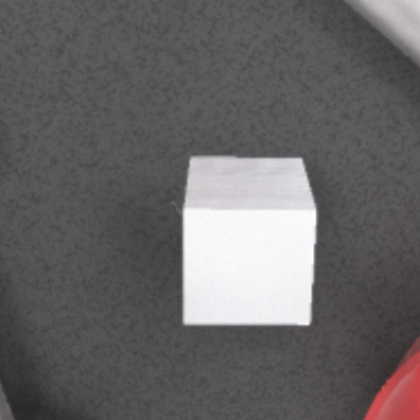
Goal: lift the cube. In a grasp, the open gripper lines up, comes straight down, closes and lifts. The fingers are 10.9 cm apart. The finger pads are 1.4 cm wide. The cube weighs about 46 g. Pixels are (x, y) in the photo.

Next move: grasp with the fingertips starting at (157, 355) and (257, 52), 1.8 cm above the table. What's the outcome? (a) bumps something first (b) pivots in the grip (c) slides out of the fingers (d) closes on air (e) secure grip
e
